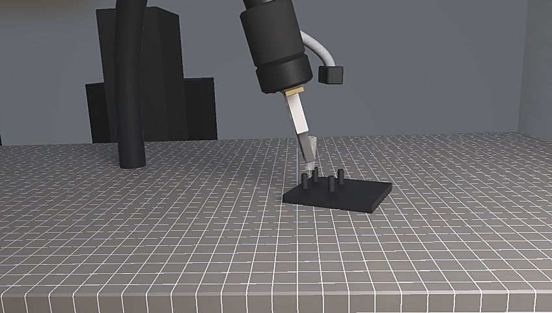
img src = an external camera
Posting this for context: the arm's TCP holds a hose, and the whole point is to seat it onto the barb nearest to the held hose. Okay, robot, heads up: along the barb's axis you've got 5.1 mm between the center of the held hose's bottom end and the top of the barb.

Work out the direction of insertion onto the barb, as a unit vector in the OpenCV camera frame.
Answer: [0.04, 0.98, 0.22]
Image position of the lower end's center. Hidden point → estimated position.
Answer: (308, 169)
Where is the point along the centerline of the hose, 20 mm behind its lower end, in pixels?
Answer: (309, 155)
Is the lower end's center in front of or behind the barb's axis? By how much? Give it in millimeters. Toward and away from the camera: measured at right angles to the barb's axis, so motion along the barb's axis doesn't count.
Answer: Unclear from this view: probably between 14 mm in front and 10 mm behind. A closer look or another angle would help.
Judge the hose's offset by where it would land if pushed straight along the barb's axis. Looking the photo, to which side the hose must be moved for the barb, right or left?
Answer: Left
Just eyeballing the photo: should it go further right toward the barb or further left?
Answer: It should go further left.
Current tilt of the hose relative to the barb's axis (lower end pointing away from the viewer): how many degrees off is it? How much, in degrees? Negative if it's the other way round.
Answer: 1
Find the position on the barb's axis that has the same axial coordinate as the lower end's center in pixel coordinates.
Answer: (304, 170)
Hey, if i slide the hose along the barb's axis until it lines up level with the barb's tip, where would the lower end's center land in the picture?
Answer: (308, 172)
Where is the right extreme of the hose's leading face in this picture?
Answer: (314, 169)
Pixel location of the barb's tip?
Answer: (304, 173)
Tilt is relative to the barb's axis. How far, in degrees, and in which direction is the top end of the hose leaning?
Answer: 5° to the right
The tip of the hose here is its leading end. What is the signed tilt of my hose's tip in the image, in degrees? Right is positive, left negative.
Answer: -5°
